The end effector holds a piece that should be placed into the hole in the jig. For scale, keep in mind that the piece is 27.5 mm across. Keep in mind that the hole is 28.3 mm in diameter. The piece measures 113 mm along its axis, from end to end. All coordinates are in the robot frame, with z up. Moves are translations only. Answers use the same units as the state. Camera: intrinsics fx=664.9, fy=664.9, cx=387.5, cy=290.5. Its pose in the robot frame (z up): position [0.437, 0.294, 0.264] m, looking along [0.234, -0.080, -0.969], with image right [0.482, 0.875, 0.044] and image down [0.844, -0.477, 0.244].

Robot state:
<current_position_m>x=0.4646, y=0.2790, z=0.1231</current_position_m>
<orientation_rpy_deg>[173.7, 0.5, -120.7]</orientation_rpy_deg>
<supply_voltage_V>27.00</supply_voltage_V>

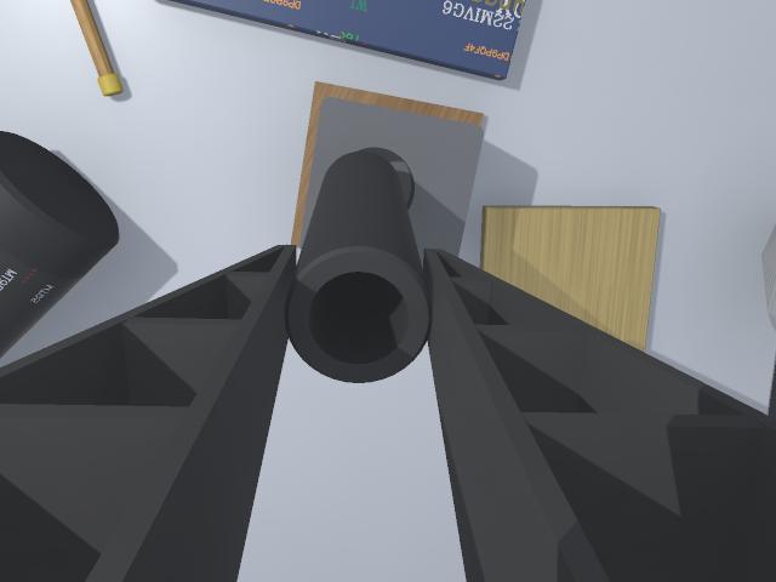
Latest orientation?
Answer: [173.7, 0.5, -120.7]
